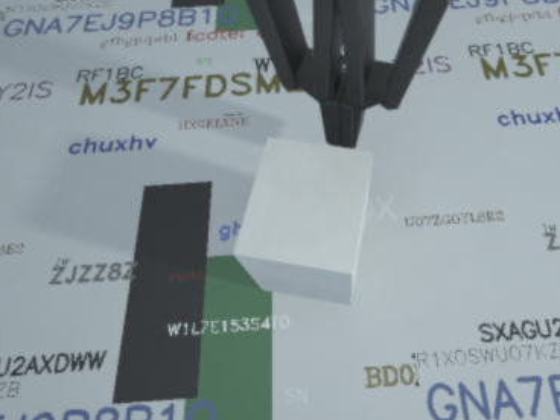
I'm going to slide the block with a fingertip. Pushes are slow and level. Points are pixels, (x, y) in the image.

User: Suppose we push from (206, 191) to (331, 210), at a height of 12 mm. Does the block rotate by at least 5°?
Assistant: Yes
